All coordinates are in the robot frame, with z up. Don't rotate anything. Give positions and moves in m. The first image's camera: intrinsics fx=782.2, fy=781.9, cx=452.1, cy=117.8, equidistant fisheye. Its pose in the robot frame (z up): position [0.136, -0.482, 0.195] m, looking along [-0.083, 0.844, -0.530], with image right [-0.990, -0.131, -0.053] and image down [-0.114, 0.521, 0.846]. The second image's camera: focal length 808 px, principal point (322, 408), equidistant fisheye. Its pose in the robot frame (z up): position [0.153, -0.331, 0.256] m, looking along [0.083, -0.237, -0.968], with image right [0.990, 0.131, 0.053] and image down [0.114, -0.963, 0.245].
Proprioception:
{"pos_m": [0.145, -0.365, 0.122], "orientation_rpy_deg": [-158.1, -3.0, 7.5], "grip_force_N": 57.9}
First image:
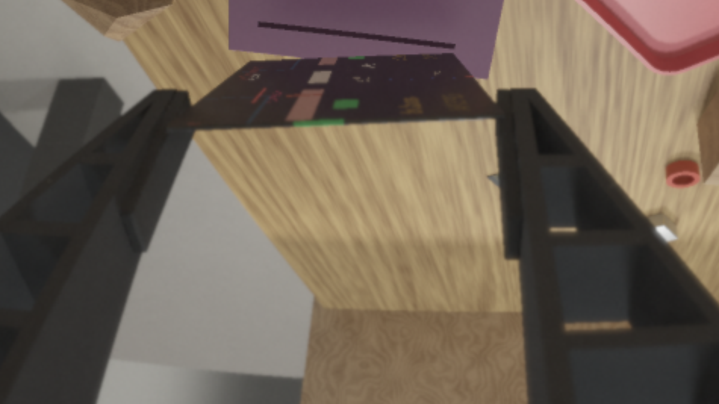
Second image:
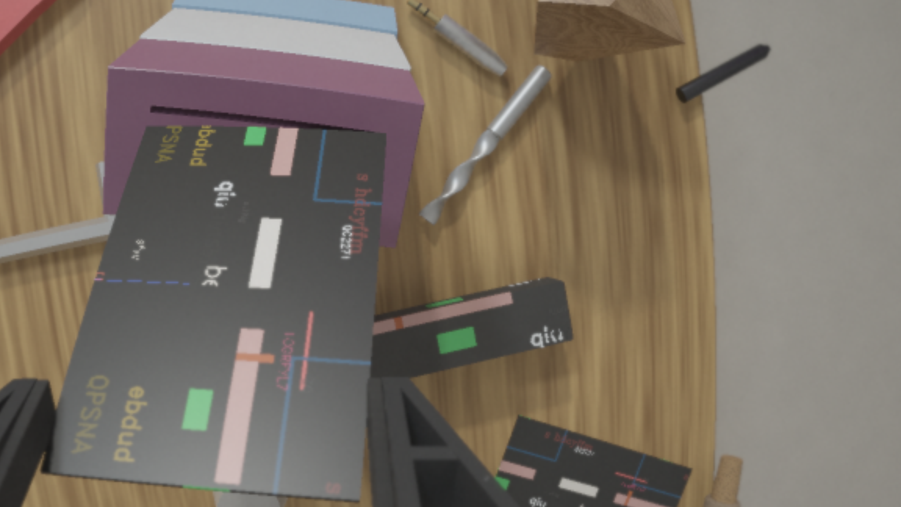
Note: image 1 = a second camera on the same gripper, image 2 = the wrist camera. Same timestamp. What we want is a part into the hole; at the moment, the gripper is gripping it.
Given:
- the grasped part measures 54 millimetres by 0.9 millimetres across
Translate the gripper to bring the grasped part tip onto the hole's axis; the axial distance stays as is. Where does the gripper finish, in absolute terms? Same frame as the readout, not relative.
[0.145, -0.366, 0.122]
